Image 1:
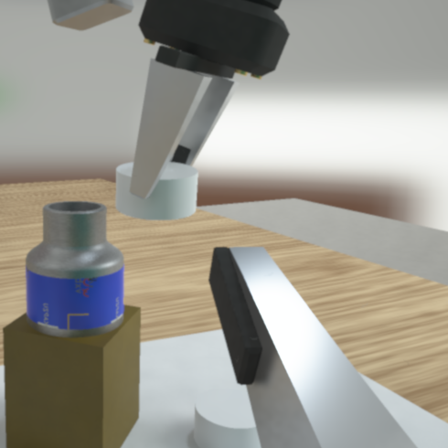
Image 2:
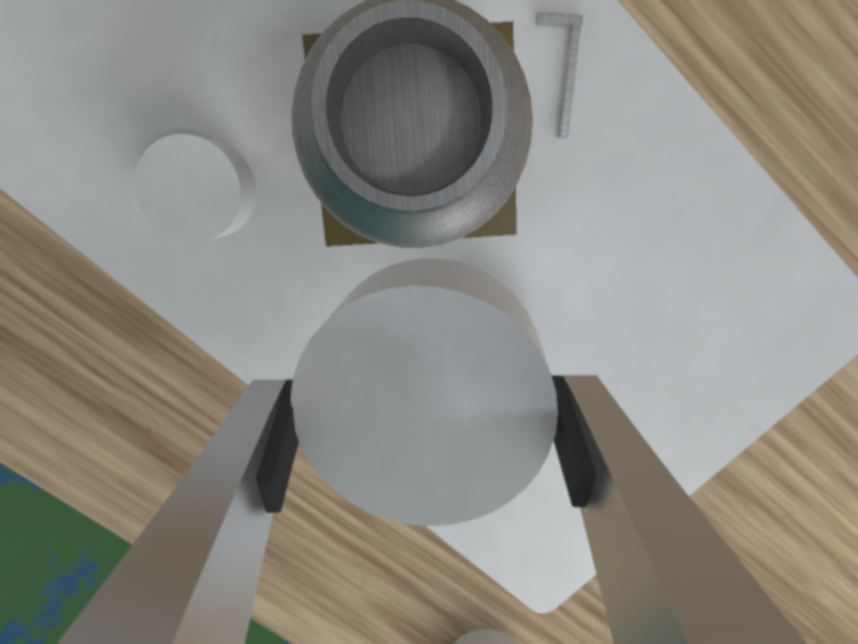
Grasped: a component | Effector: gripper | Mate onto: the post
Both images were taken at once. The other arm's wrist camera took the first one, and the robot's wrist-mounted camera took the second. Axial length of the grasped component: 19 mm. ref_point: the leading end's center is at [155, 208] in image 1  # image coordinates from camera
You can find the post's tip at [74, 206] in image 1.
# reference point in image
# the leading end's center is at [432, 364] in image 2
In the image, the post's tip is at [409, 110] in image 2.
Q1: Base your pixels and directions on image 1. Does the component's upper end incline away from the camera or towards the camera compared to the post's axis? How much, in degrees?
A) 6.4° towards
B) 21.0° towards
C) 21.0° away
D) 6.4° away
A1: A
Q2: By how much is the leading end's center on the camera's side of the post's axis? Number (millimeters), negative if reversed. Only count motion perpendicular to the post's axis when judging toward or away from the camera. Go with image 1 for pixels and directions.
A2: 14.0
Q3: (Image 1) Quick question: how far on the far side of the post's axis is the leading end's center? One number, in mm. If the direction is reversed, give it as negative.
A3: -14.0
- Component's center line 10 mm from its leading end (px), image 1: [156, 187]
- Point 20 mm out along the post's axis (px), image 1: [74, 166]
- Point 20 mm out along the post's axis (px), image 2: [405, 88]
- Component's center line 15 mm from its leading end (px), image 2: [423, 403]
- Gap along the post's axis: 2.2 mm
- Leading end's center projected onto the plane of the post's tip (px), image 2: [431, 359]
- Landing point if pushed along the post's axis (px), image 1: [155, 212]
